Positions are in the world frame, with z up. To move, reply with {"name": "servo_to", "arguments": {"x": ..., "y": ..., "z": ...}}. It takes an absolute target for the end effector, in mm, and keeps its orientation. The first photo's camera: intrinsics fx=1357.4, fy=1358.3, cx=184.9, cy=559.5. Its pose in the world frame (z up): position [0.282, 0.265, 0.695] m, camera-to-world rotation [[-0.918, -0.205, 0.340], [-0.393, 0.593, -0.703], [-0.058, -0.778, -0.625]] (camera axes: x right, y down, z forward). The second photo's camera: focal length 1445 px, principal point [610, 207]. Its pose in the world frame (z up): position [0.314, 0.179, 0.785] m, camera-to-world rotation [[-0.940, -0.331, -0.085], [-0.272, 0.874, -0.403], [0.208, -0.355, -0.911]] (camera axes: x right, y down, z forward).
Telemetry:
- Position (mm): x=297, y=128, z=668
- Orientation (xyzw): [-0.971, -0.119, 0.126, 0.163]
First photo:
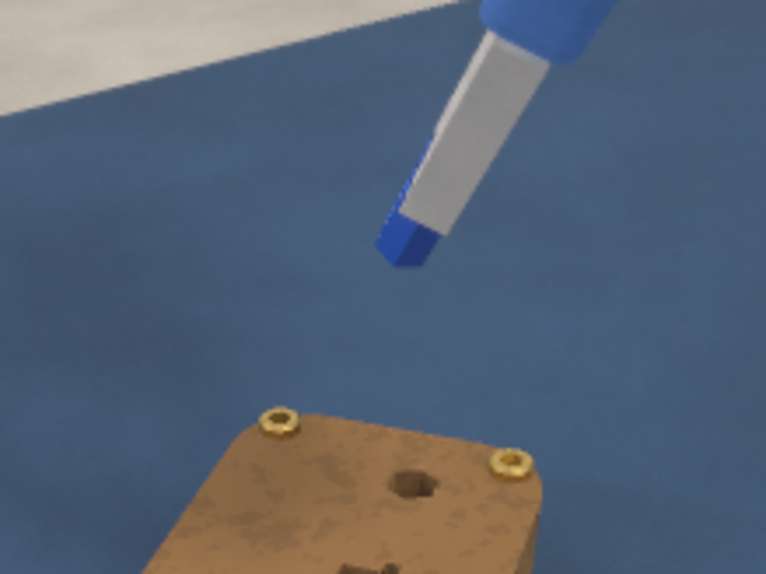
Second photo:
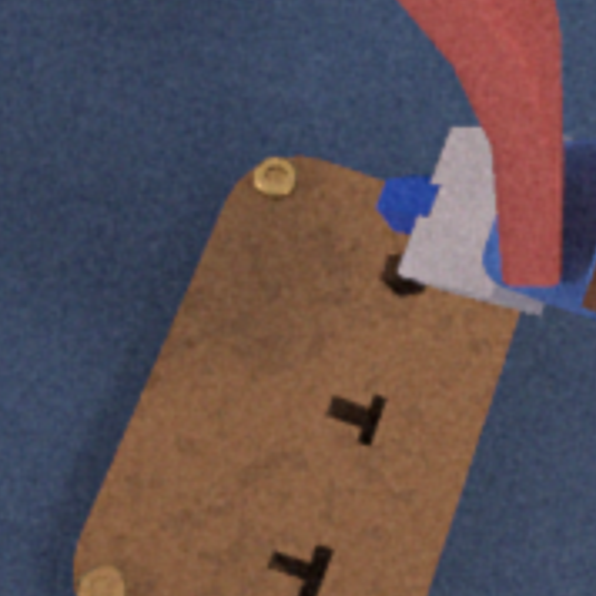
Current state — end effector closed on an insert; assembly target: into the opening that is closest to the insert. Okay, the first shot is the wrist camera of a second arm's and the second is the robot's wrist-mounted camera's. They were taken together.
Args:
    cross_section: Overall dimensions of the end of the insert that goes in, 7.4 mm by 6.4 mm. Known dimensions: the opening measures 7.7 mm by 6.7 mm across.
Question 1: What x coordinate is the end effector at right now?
297 mm
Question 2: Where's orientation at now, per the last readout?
[-0.971, -0.119, 0.126, 0.163]
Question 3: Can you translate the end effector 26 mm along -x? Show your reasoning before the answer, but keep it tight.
Now at x=297, y=128, z=668
Move by x=-26, y=0, z=0
x: 297 - 26 = 271
y: 128 + 0 = 128
z: 668 + 0 = 668
Answer: {"name": "servo_to", "arguments": {"x": 271, "y": 128, "z": 668}}
